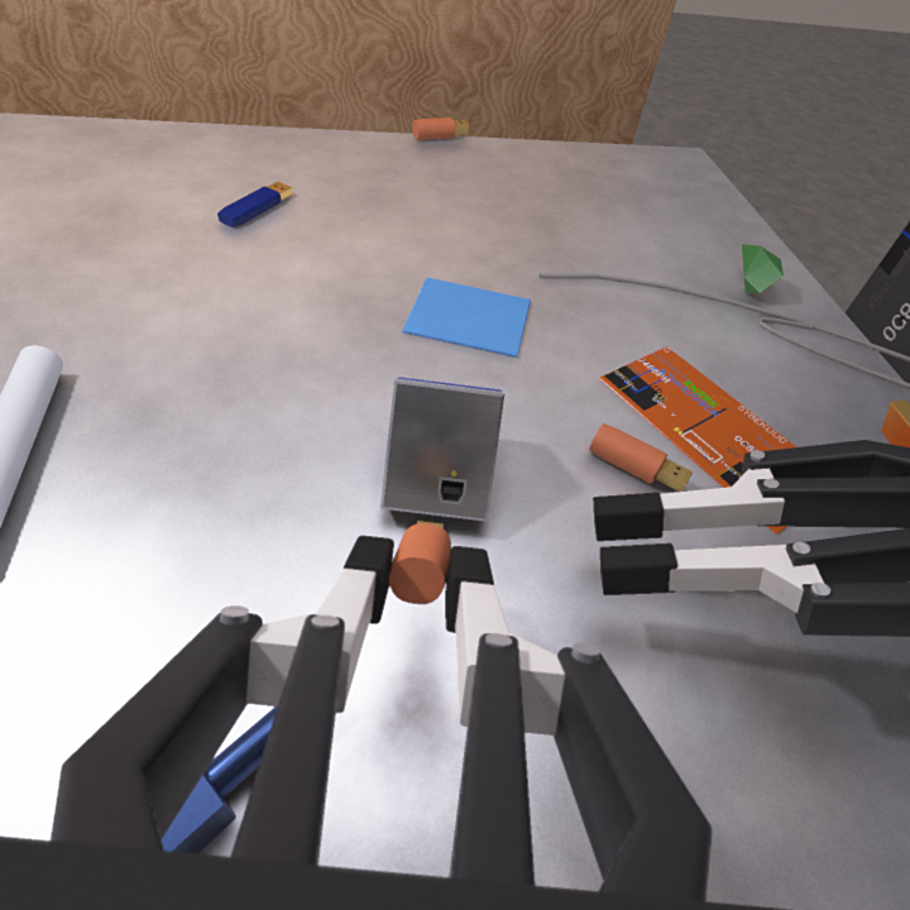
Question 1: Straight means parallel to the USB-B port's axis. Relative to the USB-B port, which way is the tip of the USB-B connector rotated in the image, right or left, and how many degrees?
Right, 2.3 degrees
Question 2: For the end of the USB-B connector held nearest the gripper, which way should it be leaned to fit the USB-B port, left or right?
right
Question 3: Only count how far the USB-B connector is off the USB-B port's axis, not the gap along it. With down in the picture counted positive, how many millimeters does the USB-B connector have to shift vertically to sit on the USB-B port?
-6 mm
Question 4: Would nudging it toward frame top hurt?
No
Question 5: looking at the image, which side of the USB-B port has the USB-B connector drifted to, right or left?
left
